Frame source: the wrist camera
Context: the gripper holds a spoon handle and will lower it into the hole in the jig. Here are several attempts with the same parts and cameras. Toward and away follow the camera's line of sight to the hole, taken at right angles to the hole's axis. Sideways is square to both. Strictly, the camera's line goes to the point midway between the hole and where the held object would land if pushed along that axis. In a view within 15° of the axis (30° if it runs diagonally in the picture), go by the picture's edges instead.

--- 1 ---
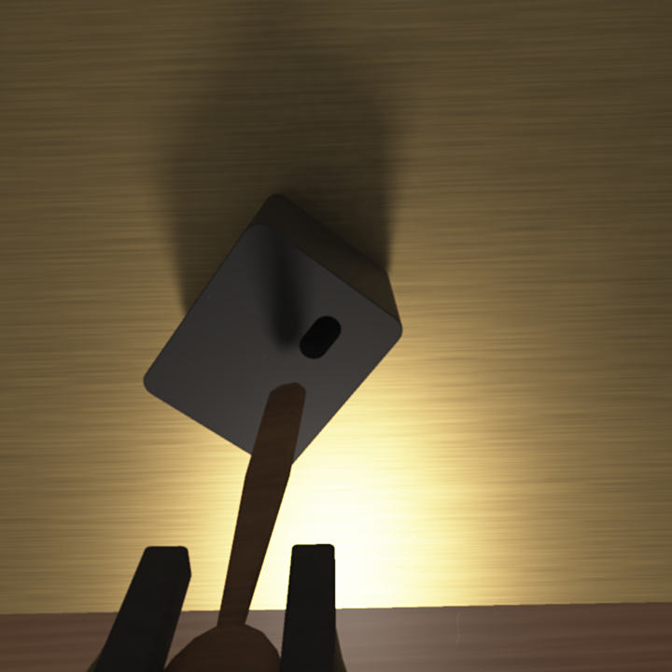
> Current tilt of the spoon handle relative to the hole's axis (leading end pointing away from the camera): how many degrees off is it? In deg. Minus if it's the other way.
-4

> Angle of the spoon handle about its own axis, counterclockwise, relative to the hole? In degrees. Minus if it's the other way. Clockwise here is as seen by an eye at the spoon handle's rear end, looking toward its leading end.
-40

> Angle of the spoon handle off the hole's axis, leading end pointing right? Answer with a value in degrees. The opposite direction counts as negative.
+2

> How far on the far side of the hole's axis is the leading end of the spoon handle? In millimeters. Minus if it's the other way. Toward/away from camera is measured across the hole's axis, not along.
+15

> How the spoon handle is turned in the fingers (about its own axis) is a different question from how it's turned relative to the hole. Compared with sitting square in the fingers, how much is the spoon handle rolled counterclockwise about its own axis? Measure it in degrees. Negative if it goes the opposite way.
+12

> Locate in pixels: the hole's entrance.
[320, 337]

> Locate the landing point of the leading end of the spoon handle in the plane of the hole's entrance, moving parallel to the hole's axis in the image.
[291, 374]

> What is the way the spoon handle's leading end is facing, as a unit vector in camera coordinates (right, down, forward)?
[0.06, -0.44, 0.90]

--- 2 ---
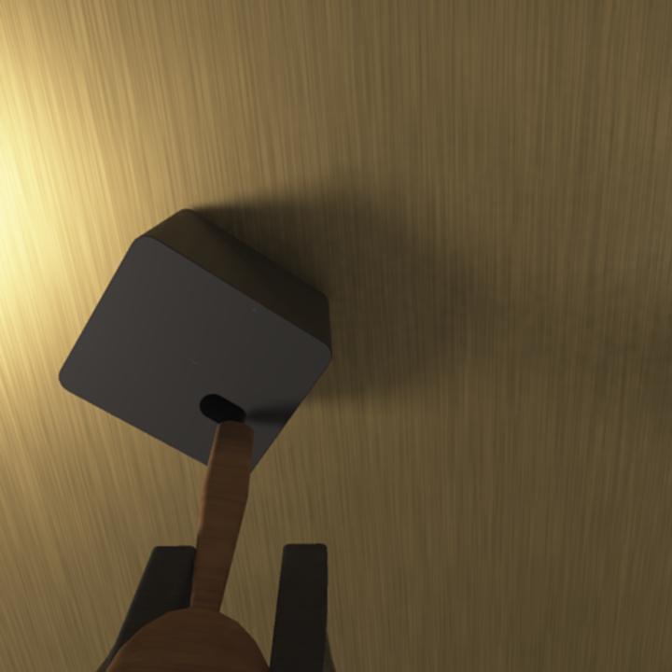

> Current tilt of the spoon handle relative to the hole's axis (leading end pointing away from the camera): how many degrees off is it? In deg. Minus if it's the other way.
+6

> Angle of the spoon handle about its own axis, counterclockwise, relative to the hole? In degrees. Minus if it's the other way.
+19

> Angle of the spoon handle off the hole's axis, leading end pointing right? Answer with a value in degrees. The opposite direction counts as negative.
-2

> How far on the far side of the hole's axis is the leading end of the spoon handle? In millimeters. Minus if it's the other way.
+1

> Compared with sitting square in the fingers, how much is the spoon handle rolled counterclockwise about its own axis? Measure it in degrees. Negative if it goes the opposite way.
-16

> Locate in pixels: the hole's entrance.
[223, 412]

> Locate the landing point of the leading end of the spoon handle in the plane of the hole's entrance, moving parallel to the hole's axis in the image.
[238, 419]

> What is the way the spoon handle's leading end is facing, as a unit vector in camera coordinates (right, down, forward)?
[-0.09, -0.25, 0.96]

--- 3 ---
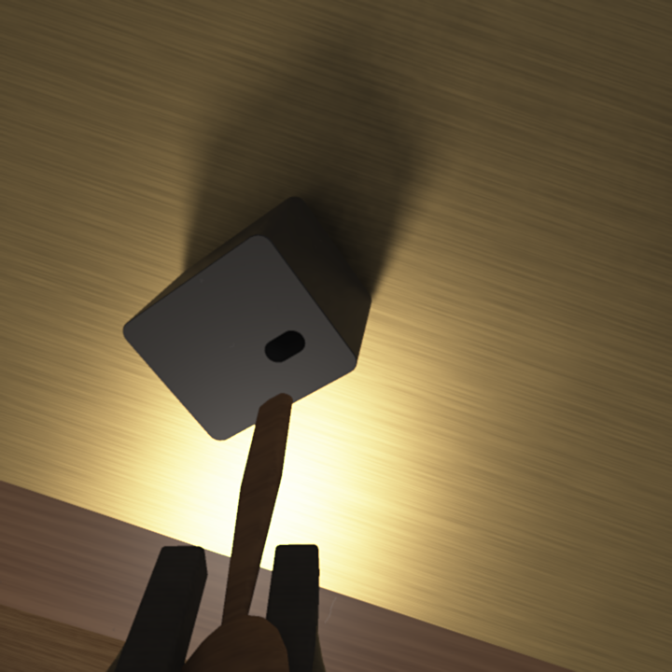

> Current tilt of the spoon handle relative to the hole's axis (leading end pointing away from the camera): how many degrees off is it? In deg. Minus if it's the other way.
+6

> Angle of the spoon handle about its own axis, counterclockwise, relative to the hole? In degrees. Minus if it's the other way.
-5

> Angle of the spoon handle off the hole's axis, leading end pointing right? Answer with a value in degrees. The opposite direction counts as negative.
-6

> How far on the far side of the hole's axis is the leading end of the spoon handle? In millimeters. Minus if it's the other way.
+3

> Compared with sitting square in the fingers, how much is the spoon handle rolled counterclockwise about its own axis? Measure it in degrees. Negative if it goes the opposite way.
+29

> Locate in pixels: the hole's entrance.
[284, 346]

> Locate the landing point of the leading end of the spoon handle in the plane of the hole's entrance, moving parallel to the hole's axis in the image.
[294, 359]

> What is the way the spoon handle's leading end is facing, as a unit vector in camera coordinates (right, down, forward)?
[0.00, -0.38, 0.93]

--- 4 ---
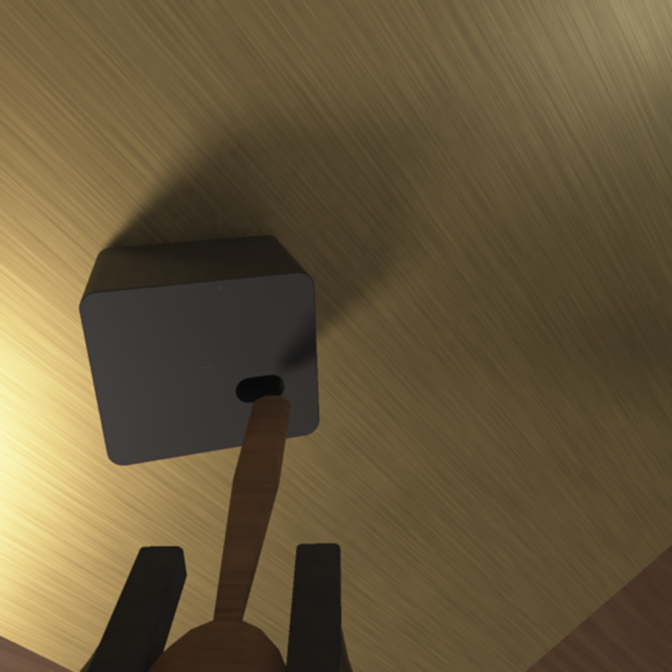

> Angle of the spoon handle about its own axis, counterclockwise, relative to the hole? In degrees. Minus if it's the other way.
0

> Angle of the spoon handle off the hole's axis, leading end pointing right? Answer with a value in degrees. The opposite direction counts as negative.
+15

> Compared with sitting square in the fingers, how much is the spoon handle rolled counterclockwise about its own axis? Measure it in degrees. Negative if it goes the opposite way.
0

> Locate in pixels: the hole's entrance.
[260, 388]

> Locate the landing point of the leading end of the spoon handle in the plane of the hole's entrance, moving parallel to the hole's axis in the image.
[267, 387]

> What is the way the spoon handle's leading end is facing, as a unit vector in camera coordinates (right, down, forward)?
[0.00, -0.38, 0.93]

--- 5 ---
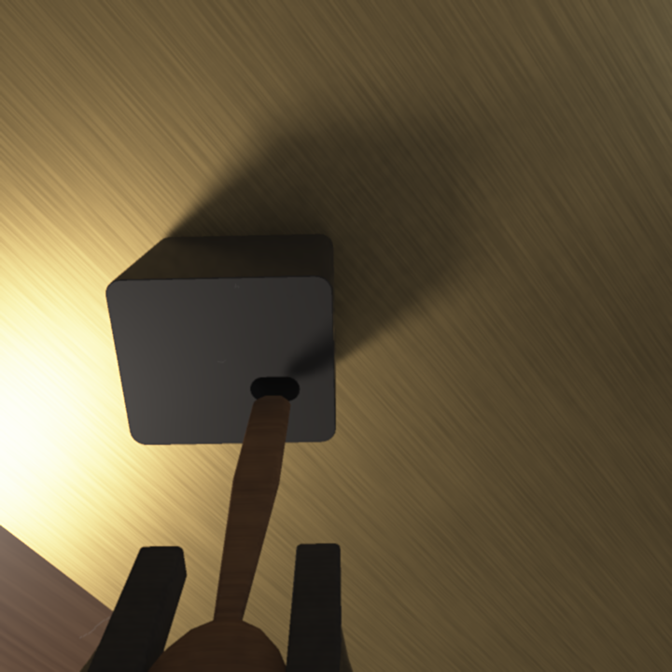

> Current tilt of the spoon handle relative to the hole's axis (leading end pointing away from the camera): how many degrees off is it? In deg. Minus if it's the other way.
0

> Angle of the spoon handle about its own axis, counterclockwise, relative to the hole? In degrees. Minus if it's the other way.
0

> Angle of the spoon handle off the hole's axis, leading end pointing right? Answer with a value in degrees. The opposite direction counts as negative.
0

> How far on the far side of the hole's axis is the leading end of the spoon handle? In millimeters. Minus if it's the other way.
0

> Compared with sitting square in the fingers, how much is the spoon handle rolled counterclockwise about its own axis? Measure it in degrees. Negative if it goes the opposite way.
0

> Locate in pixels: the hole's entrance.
[275, 389]

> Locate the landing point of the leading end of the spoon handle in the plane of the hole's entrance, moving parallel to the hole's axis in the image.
[275, 389]

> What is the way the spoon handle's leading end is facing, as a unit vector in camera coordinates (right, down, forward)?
[0.00, -0.38, 0.93]

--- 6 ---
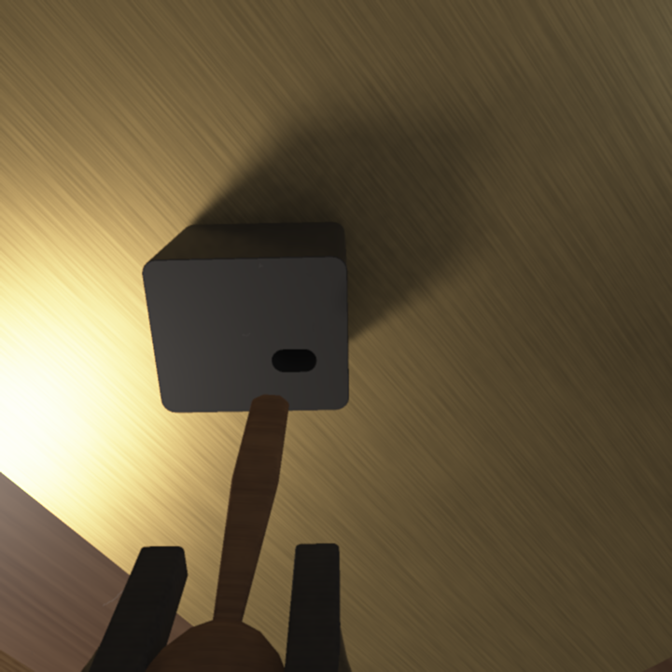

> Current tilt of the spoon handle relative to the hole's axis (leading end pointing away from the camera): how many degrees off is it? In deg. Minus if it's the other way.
0

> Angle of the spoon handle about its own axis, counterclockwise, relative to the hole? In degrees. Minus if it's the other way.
-5

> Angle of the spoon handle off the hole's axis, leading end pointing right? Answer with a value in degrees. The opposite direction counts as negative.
0

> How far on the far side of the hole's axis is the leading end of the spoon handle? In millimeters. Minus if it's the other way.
+1

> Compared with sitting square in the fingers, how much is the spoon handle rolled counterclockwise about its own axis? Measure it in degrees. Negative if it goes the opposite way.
-5

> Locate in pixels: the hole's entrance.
[294, 360]

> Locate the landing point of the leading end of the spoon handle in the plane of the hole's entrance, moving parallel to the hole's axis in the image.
[279, 361]

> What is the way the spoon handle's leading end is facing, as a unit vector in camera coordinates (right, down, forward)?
[0.00, -0.38, 0.92]

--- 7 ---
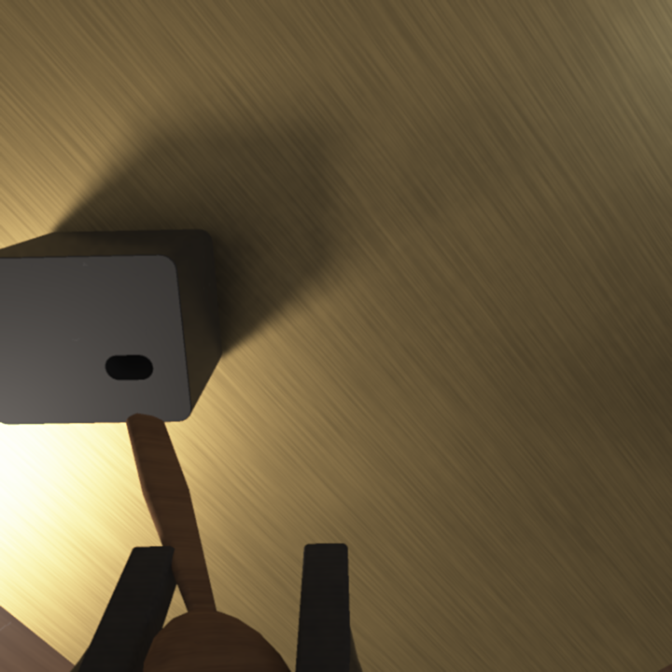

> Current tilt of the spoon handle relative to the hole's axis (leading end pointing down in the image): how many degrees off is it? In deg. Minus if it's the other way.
-1

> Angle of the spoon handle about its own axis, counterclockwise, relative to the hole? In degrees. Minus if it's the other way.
-23

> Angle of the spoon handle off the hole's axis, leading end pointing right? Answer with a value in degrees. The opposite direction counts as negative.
-24

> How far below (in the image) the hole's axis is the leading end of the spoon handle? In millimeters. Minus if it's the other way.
+9

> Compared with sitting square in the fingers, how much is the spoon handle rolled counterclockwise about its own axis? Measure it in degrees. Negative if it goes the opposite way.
-24

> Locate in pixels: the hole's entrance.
[129, 367]

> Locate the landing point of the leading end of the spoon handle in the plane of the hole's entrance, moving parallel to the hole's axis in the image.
[162, 391]

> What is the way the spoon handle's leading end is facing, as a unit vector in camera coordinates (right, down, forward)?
[-0.41, -0.30, 0.86]

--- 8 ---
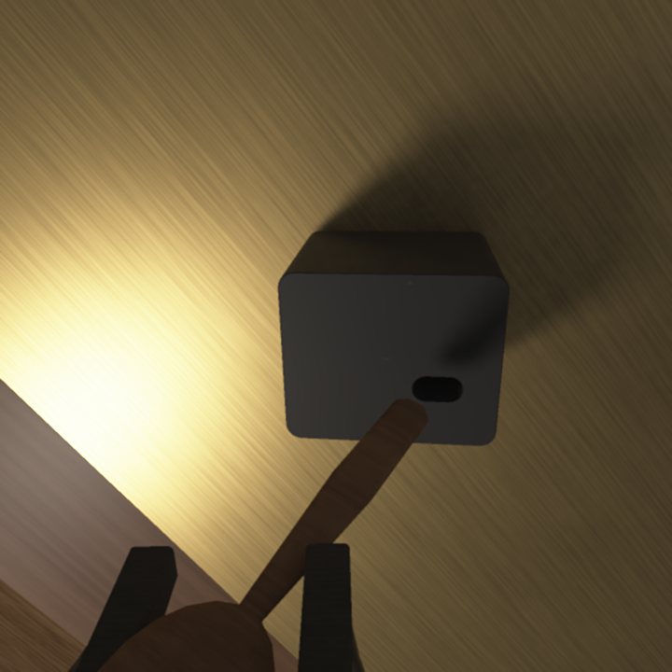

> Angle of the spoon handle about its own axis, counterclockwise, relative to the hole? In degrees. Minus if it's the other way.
-20

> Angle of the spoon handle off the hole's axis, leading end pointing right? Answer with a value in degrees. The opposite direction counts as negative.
+21

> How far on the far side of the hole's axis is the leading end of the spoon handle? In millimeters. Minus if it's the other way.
-1

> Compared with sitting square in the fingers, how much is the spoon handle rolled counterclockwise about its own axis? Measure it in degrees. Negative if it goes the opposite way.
-19

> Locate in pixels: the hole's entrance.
[437, 389]

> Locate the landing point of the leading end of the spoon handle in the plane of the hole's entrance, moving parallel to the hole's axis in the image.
[415, 387]

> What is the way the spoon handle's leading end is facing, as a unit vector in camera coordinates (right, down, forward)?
[0.47, -0.36, 0.81]
